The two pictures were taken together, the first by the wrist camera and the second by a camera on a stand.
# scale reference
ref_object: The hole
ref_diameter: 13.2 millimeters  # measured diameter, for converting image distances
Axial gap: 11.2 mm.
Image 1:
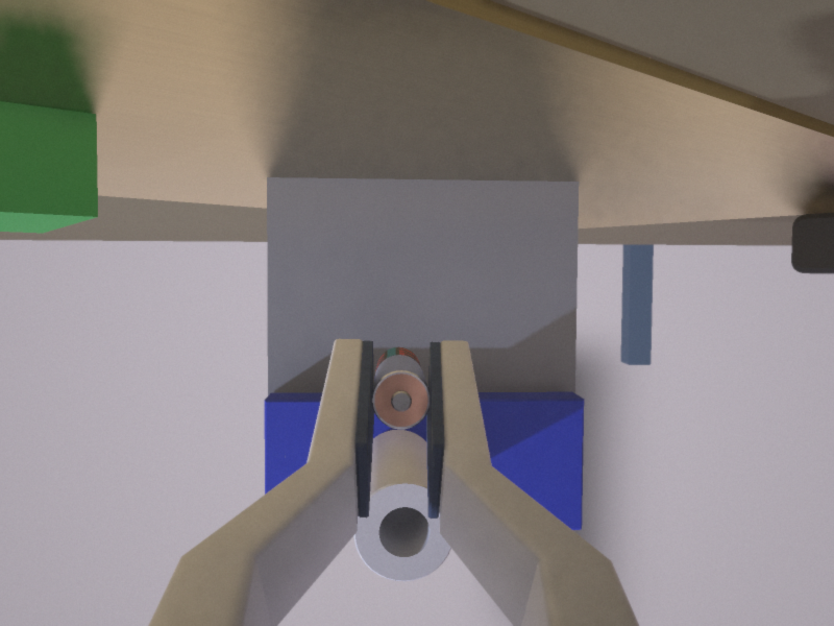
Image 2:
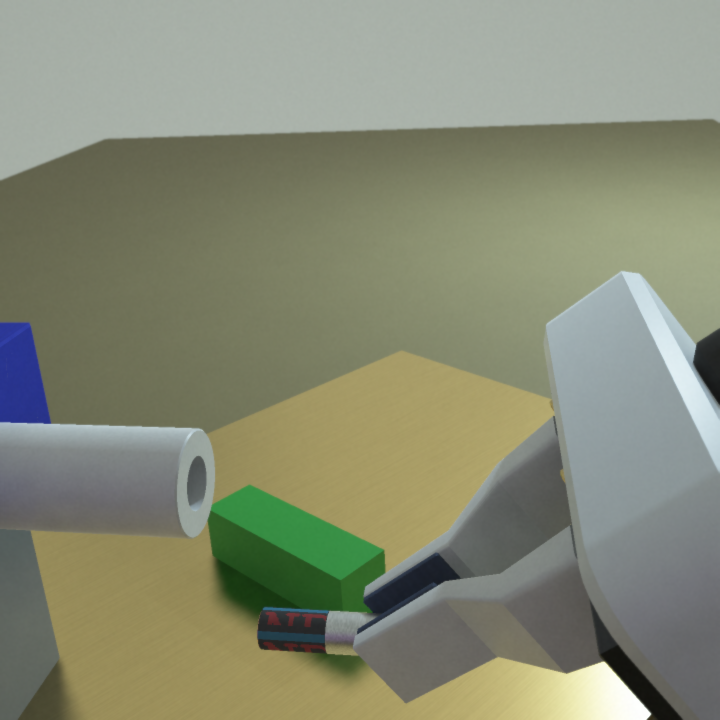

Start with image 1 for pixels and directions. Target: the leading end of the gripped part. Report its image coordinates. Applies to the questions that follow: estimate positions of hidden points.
(398, 368)
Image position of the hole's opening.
(404, 532)
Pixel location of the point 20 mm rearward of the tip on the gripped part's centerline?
(399, 380)
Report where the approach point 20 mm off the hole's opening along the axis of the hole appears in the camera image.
(407, 563)
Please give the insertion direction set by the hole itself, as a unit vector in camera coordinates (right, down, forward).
[-0.05, -0.05, 1.00]
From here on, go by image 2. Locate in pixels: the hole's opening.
(197, 483)
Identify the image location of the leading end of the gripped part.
(262, 628)
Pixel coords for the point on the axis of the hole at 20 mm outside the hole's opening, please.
(278, 486)
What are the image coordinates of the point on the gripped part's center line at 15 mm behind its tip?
(319, 631)
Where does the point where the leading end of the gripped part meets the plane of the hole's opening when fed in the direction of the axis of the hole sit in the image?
(220, 625)
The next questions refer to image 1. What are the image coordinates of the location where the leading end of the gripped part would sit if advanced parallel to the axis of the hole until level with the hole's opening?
(397, 363)
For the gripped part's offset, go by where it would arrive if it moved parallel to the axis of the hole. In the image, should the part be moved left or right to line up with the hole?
Right
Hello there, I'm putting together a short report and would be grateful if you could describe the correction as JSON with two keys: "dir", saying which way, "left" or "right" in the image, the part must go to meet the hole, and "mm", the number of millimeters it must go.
{"dir": "right", "mm": 1.8}
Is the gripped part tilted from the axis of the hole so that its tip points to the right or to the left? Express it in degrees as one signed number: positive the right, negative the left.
1
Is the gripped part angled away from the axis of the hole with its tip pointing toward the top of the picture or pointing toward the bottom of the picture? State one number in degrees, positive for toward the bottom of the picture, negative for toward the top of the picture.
0
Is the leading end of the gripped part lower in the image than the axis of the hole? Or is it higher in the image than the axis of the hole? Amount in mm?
43.8 mm higher
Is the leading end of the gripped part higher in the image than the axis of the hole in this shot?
yes
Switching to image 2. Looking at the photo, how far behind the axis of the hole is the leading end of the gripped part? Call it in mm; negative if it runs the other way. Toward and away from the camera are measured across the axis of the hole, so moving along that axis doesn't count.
27.6
